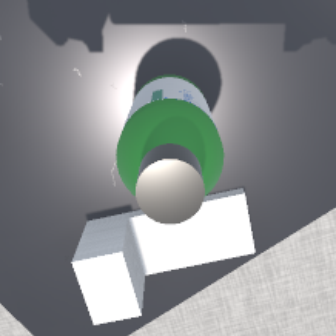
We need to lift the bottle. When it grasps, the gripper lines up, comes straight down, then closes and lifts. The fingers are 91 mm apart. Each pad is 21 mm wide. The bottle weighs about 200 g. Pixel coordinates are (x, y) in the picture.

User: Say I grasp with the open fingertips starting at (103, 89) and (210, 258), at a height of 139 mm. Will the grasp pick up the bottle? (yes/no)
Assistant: yes
